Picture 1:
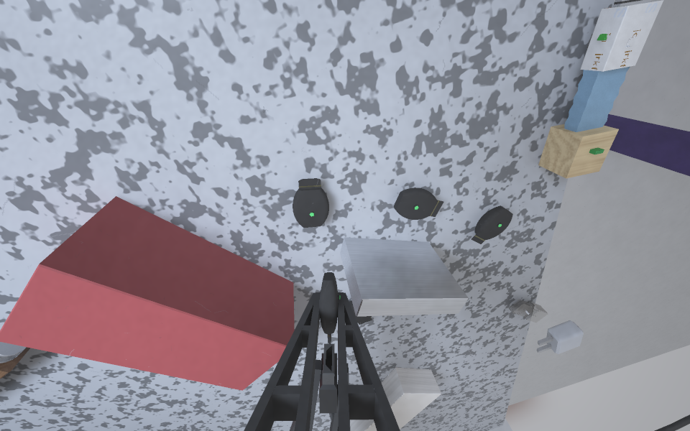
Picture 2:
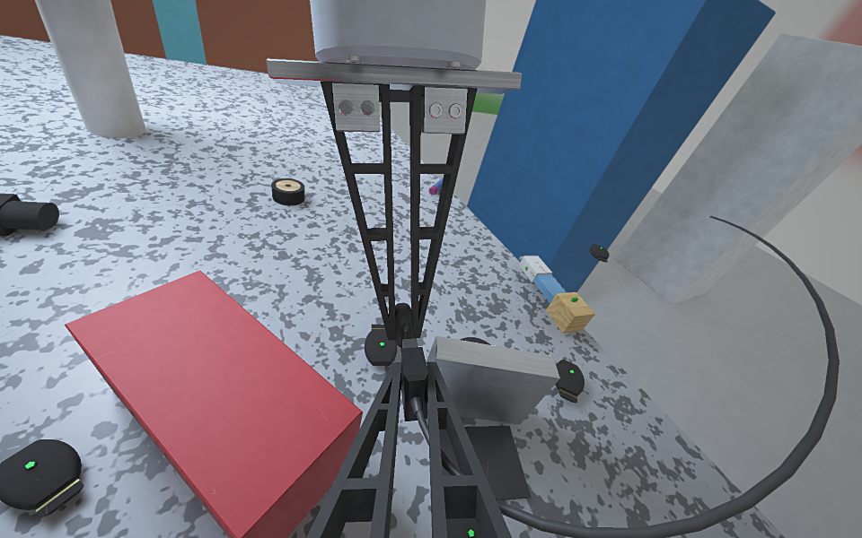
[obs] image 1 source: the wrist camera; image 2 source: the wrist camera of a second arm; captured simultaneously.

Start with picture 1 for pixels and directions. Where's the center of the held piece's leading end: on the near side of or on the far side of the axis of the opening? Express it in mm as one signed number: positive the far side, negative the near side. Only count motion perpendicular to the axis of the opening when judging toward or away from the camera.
0.0
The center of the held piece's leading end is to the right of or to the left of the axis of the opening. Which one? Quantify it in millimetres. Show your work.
Tip at (329, 337), opening at (328, 357)
Gap along the axis ≈ 12.8 mm
Pushed straight in, it lands at (329, 357)
Its miss has a component of 0.6 px right
Scale that way ≈ 1.83 px/mm
Offset = 0.6 / 1.83 = 0.3 mm
Final answer: Right, 0.3 mm
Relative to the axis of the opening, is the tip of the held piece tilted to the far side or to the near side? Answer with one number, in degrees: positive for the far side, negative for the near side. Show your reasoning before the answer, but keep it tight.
If it were straight, the held piece would be seen about 48° from end-on
It's seen about 59° from end-on
Its tail end leans 59 - 48 = 11° to the far side, so its tip points to the near side
Final answer: -11
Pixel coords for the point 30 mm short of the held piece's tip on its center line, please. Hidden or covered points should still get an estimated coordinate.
(328, 283)
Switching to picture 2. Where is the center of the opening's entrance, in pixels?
(409, 357)
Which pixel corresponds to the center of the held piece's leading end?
(407, 340)
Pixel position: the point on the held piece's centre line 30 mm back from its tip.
(401, 318)
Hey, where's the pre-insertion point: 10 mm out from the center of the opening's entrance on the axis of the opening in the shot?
(407, 343)
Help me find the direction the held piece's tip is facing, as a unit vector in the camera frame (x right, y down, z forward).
[0.19, 0.22, -0.96]
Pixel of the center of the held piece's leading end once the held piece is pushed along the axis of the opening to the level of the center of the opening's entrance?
(410, 356)
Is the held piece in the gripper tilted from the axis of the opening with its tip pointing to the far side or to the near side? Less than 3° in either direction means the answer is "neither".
Near side
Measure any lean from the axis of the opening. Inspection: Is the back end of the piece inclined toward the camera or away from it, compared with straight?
The back end is inclined 11° away from the camera.
